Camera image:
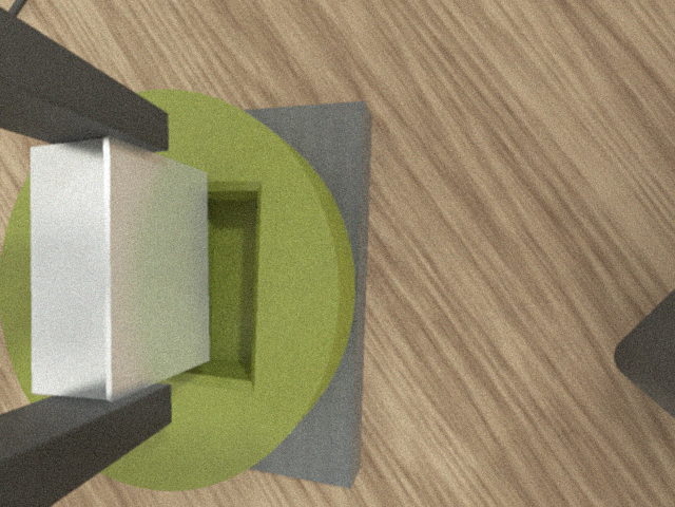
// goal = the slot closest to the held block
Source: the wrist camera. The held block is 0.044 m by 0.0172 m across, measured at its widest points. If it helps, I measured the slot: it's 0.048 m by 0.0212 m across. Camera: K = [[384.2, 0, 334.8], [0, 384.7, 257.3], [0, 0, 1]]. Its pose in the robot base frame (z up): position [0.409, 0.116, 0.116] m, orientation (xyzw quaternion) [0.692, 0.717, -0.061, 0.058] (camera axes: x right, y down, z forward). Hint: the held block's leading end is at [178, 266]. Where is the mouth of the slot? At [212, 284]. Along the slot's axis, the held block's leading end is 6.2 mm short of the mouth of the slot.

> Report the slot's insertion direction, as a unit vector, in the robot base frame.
[0.00, 0.09, -1.00]
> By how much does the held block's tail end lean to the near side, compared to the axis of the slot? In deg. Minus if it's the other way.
-1
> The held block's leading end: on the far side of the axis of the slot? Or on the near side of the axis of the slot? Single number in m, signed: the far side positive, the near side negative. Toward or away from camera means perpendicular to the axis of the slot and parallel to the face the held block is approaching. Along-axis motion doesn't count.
0.0052
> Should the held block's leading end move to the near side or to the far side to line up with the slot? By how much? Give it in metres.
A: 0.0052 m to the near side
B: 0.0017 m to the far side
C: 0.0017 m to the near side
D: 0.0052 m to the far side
A
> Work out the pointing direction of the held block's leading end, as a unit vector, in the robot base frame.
[0.00, 0.10, -0.99]
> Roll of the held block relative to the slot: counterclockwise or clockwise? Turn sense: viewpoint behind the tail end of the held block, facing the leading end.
Counterclockwise
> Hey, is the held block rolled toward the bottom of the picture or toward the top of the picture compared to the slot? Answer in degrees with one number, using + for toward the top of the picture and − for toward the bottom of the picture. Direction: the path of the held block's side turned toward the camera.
3
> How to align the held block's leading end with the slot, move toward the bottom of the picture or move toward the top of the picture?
Down
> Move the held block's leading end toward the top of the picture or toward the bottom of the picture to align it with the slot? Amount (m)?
Down, 0.0047 m
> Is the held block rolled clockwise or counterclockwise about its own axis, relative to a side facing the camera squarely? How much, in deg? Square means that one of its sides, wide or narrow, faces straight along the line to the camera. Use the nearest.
0°
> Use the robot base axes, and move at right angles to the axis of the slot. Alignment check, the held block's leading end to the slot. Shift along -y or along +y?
+y
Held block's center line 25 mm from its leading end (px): [86, 268]
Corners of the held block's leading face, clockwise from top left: [149, 180], [206, 175], [208, 357], [151, 354]
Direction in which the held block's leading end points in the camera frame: [0.27, 0.01, 0.96]
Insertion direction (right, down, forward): [0.26, 0.01, 0.97]
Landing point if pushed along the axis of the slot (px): [193, 266]
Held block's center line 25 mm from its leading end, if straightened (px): [87, 268]
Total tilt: 1°
